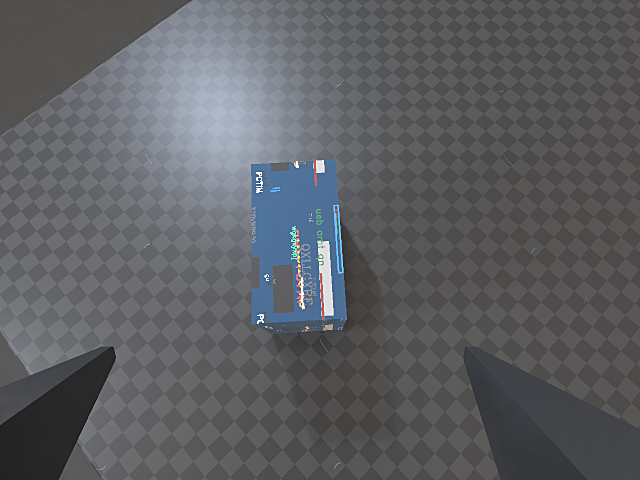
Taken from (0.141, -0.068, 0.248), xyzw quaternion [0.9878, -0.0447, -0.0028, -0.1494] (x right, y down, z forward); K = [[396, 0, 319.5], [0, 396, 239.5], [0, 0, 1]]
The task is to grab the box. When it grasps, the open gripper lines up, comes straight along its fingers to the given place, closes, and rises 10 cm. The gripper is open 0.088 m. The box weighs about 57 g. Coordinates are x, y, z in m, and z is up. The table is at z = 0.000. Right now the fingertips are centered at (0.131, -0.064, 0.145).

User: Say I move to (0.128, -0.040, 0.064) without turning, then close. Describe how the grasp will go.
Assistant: It's held firmly, and lifts cleanly.

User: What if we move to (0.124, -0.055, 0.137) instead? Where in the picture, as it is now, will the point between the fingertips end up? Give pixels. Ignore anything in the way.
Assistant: (262, 318)

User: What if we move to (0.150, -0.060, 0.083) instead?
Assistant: (347, 339)

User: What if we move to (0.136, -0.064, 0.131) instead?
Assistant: (308, 352)

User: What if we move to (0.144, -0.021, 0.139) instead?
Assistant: (322, 199)

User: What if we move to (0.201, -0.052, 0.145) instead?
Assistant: (550, 278)

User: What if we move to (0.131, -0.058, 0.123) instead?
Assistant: (293, 334)
